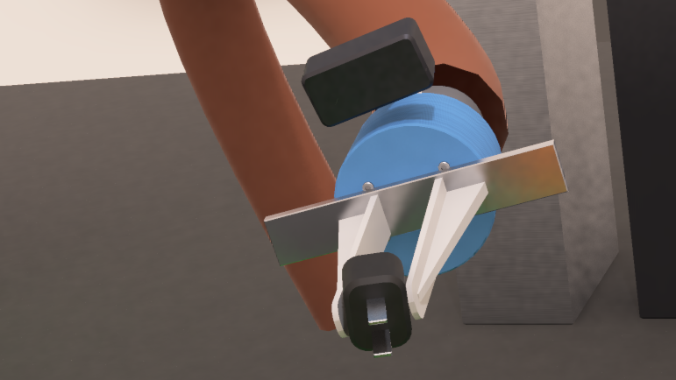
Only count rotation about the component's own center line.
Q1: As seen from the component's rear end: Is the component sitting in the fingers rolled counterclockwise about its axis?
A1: yes

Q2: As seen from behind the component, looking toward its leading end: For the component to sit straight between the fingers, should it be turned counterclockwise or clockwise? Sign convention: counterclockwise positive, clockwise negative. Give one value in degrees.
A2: -11
